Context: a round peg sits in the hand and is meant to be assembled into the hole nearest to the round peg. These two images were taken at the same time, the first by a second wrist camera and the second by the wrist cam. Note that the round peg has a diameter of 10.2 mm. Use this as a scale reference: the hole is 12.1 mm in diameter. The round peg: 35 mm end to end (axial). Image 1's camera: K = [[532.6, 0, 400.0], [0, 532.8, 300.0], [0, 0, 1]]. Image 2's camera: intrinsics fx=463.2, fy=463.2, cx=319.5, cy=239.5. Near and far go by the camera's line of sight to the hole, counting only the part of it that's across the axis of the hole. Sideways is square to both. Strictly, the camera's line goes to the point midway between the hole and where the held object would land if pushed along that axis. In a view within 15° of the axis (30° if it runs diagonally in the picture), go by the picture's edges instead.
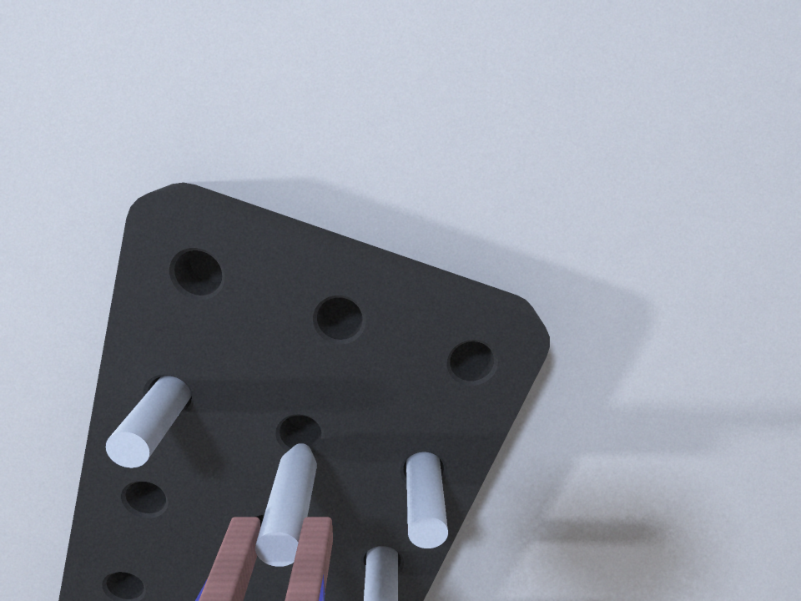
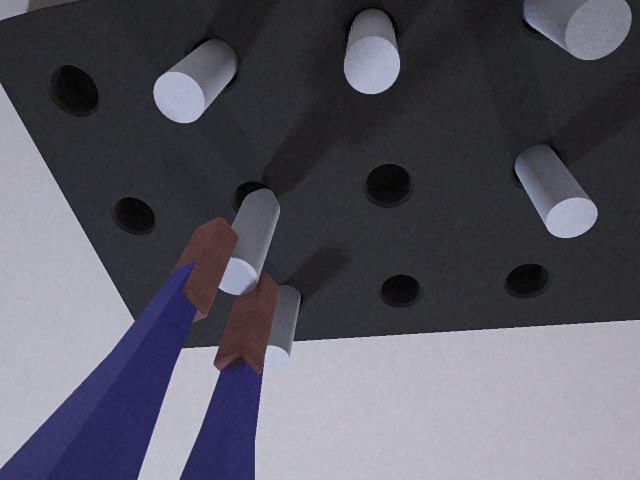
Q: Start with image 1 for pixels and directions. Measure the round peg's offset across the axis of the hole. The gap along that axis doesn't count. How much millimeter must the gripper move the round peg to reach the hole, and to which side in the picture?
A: 1.7 mm to the left
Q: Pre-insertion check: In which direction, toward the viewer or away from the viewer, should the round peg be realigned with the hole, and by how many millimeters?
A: Toward the viewer, 4.1 mm
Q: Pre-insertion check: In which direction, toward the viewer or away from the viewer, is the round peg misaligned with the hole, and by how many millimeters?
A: Away from the viewer, 4.1 mm
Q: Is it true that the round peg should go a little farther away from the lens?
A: No
